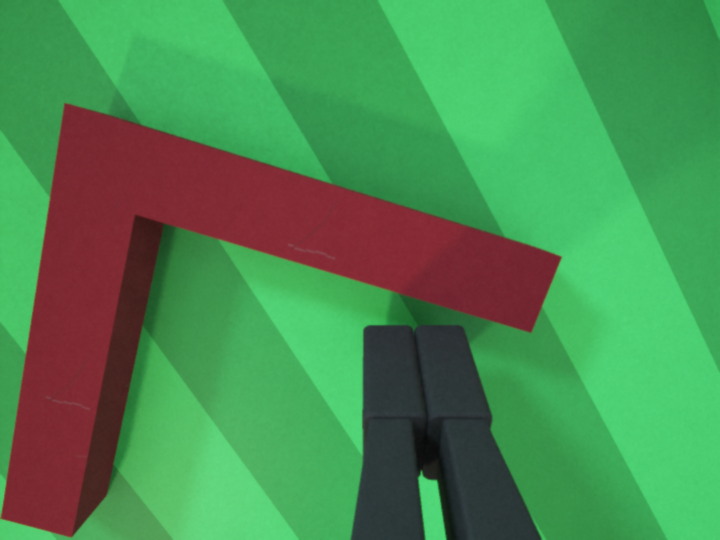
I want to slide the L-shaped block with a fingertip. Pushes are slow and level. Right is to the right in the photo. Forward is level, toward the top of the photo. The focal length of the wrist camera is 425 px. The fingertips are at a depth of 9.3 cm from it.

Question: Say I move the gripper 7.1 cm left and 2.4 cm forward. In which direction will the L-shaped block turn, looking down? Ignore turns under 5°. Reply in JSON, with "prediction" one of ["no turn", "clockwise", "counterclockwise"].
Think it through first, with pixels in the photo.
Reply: The push goes from (411, 355) to (76, 248).
In the photo, it goes mostly left.
The center of mass is at (207, 286). Projected to the push's height, it's at (203, 289).
The push's line passes through the center of mass.
Pushing left, through the center of mass, slides it with almost no turn.
Answer: {"prediction": "no turn"}
